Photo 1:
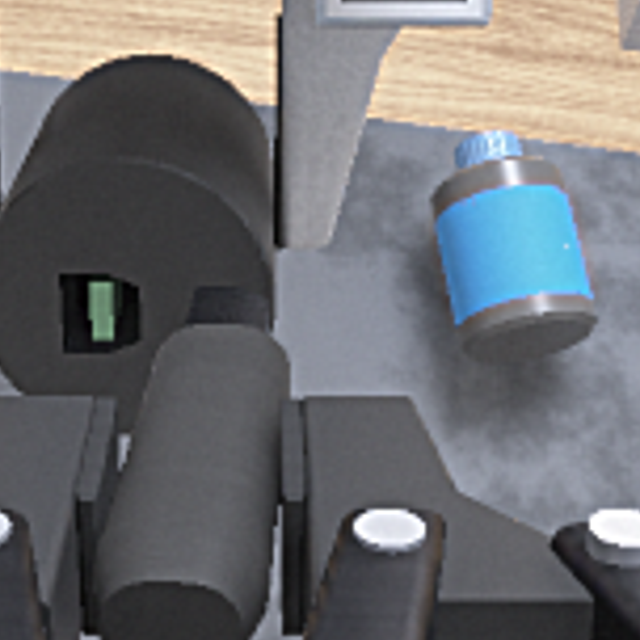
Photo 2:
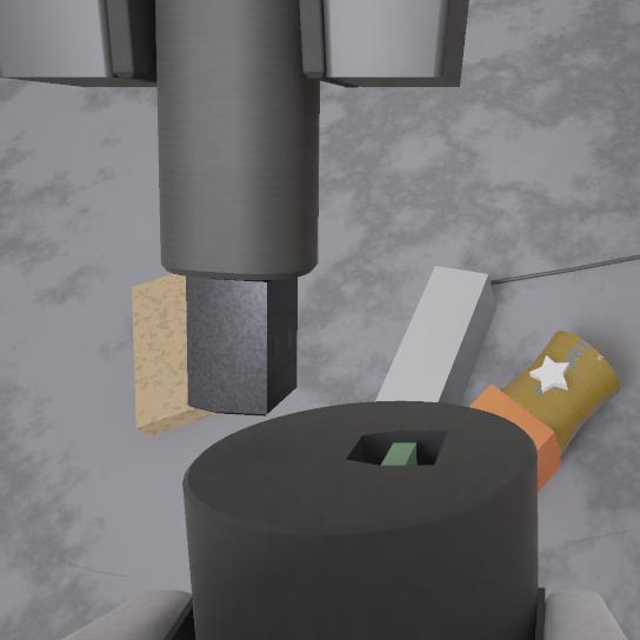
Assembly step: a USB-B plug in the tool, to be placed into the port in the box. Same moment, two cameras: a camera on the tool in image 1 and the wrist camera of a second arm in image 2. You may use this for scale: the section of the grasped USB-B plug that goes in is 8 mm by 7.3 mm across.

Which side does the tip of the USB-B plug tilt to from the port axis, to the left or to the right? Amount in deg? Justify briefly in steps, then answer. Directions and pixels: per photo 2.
Tip at (242, 400)
30 mm back along its center line: (240, 58)
If it were straight, that would be at (218, 57)
The difference has a component of 23.0 px to the right
At about 12.76 px/mm, that's 23.0 / 12.76 = 1.8 mm
Its back end leans asin(1.8 / 30) = 3° that way, so its tip points to the left
=> left, 3 deg
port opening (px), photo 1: (100, 313)
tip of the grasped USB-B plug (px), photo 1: (233, 323)
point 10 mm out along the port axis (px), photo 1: (90, 354)
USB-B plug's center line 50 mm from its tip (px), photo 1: (175, 613)
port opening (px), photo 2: (398, 446)
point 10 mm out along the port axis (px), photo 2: (394, 341)
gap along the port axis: 4.8 mm
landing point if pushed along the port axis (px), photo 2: (245, 450)
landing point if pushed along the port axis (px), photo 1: (234, 304)
